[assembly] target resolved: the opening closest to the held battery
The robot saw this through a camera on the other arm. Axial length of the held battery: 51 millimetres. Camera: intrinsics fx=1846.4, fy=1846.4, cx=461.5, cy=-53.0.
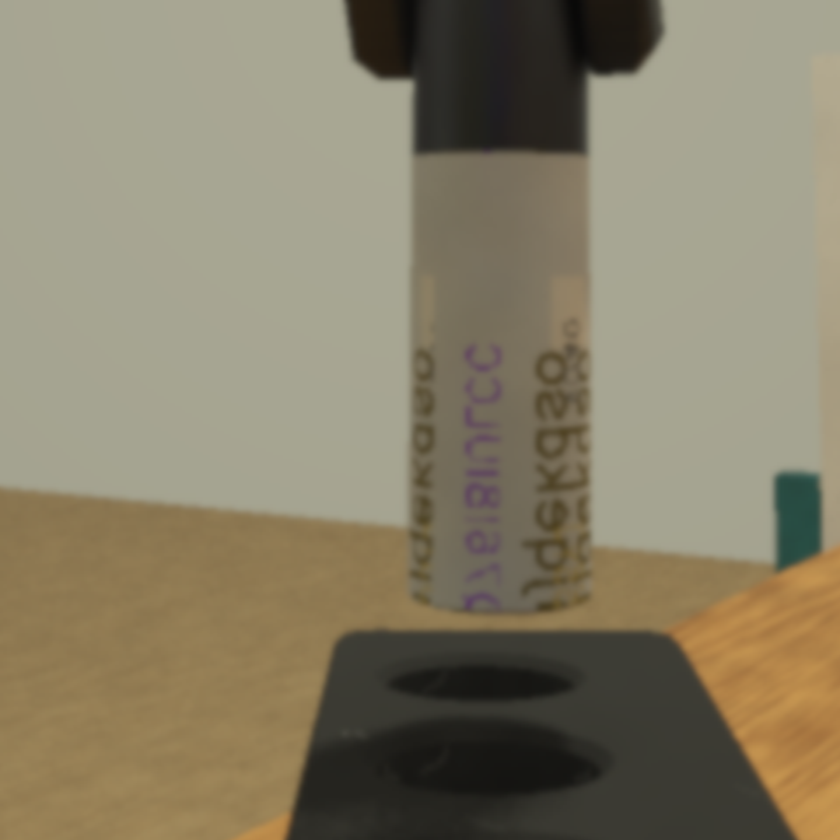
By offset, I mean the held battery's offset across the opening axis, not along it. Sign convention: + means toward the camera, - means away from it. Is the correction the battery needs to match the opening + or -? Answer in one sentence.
The correction is +.

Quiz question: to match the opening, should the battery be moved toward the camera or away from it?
Toward it

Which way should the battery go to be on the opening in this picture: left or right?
left
